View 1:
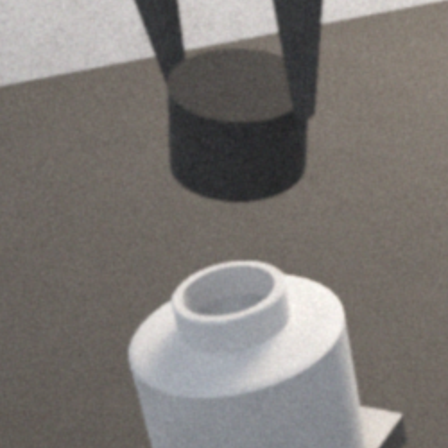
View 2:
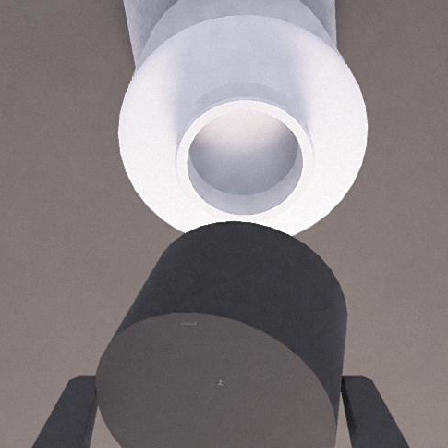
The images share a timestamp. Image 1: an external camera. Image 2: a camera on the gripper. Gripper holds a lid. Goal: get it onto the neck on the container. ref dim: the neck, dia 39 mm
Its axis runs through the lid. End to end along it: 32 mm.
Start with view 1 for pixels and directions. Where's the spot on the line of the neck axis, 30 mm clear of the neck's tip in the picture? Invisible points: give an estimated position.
[211, 214]

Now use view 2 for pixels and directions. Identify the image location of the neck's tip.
[244, 164]

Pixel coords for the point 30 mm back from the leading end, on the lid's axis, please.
[213, 407]

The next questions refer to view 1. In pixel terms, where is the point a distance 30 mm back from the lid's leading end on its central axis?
[239, 88]

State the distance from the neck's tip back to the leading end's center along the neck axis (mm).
41.8 mm

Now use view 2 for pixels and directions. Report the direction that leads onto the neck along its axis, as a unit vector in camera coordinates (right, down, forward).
[0.00, -0.43, 0.90]

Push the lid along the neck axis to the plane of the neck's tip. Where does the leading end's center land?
[240, 215]

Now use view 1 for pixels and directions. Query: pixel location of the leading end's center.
[238, 163]

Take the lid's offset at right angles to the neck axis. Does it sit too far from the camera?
Yes.

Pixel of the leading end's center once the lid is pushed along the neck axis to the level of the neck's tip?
[259, 267]

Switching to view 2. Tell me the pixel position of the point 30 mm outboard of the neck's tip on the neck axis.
[249, 220]

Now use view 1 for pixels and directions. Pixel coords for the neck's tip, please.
[228, 290]

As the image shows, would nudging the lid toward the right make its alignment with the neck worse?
Yes

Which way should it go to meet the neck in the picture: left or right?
Left

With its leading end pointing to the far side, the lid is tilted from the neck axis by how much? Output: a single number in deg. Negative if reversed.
10

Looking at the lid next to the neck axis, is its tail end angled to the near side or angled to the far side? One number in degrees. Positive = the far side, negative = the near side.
-10

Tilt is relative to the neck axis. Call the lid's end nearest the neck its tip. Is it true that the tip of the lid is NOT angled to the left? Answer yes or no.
no

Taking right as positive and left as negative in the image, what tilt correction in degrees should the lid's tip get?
9°

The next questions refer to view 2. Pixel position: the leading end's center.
[245, 308]

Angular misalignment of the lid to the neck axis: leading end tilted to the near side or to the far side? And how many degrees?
far side, 1°
